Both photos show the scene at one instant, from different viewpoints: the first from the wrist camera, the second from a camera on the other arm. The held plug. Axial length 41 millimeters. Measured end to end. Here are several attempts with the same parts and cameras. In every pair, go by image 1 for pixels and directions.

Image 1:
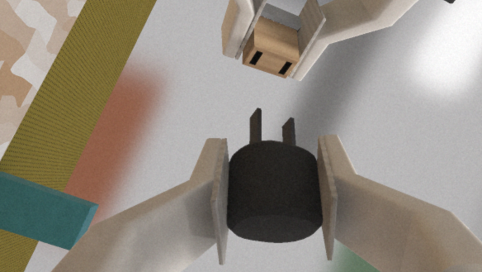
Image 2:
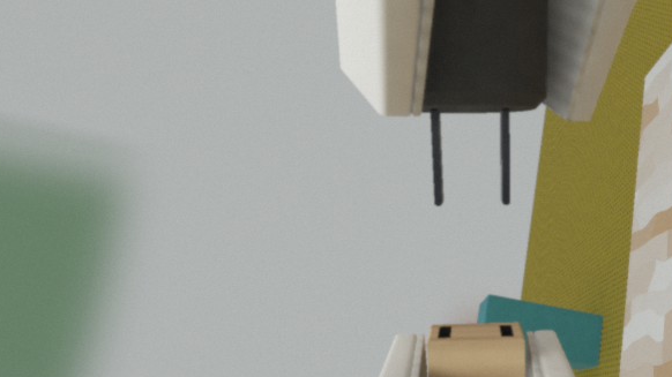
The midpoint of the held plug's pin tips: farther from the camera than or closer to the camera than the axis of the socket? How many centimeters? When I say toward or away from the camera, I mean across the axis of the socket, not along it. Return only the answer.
Farther, 0.04 cm
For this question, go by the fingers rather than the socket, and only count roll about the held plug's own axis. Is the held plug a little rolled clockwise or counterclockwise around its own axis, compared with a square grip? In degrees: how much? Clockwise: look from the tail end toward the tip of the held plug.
Clockwise, 28°
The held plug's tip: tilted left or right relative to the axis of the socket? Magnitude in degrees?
0°
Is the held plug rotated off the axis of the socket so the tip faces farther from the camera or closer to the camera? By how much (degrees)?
0°
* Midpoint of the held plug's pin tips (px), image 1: (272, 117)
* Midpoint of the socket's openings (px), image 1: (270, 63)
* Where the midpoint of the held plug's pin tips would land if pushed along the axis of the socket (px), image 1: (270, 64)
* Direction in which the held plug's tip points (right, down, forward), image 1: [-0.04, -0.82, 0.57]

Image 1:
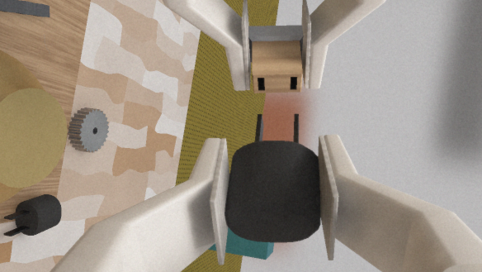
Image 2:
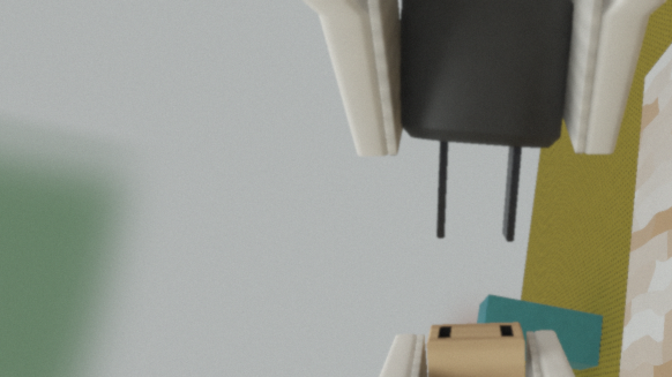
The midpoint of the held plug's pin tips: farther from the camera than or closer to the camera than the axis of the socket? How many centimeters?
Closer, 0.40 cm
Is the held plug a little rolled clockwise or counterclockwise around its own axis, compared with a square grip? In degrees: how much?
Counterclockwise, 4°
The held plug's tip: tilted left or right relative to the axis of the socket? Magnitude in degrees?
Right, 5°
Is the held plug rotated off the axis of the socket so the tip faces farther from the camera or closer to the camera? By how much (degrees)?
Farther, 3°
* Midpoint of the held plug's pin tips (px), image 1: (278, 119)
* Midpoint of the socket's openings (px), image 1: (277, 83)
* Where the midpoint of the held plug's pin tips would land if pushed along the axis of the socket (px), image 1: (276, 76)
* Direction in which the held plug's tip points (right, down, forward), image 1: [0.04, -0.78, 0.62]

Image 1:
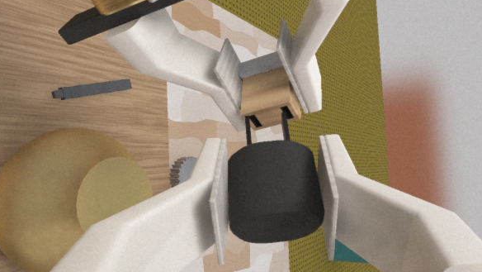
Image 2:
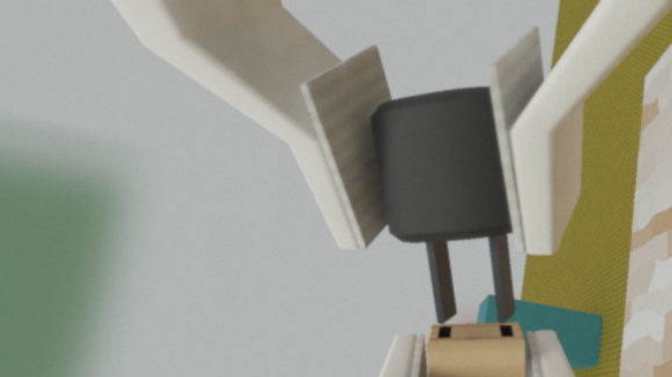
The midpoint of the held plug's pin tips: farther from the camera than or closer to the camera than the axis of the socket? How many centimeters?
Closer, 0.37 cm
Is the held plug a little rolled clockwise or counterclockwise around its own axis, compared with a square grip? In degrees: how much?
0°
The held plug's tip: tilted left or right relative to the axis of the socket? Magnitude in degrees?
Left, 6°
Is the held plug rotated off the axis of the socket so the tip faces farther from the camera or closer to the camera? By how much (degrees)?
Farther, 1°
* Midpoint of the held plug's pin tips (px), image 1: (265, 119)
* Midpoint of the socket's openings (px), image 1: (271, 117)
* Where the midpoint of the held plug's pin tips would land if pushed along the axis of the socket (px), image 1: (265, 110)
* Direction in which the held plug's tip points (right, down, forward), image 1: [-0.12, -0.79, 0.61]

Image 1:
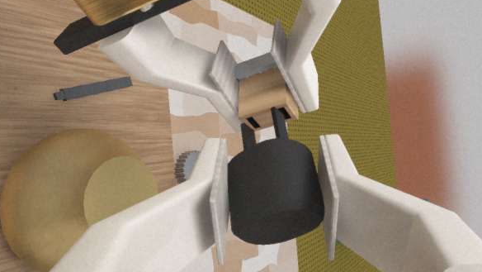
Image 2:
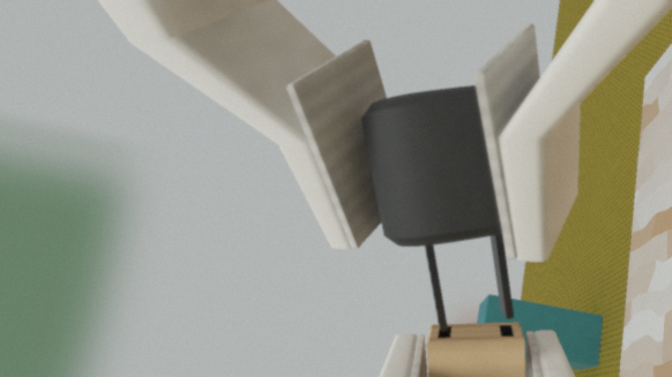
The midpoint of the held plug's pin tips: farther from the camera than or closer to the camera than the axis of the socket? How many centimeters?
Closer, 0.52 cm
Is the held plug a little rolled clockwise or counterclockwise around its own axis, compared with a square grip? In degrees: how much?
Counterclockwise, 32°
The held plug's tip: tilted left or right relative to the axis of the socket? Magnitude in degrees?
Left, 7°
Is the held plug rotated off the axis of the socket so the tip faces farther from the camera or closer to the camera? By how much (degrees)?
Farther, 2°
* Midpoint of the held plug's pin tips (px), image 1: (261, 118)
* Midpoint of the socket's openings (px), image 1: (268, 118)
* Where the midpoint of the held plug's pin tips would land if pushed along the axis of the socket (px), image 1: (261, 109)
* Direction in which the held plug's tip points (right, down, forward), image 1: [-0.17, -0.79, 0.59]

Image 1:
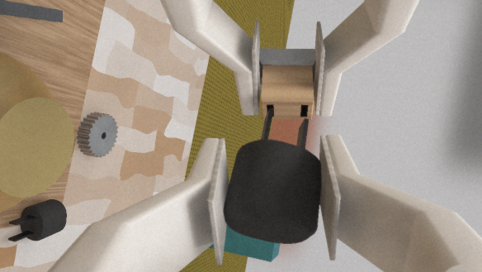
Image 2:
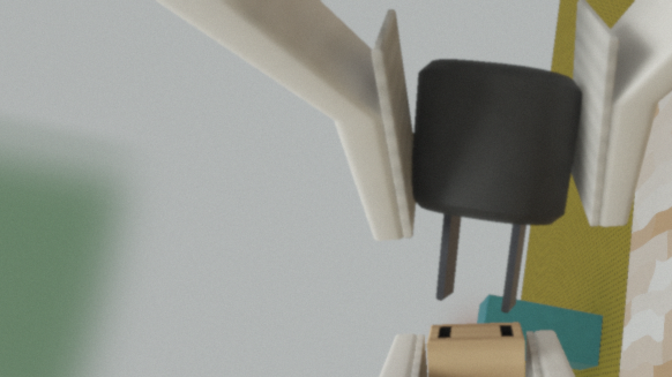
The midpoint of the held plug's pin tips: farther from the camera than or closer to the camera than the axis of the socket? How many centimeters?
Closer, 0.60 cm
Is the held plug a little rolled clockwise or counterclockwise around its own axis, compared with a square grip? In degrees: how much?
Clockwise, 16°
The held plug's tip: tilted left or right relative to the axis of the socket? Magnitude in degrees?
Right, 8°
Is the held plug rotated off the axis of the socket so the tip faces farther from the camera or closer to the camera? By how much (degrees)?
0°
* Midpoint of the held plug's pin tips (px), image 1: (286, 117)
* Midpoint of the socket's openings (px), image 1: (287, 110)
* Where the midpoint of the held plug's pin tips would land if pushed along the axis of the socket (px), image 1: (286, 100)
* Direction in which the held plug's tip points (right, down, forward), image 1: [0.14, -0.80, 0.58]
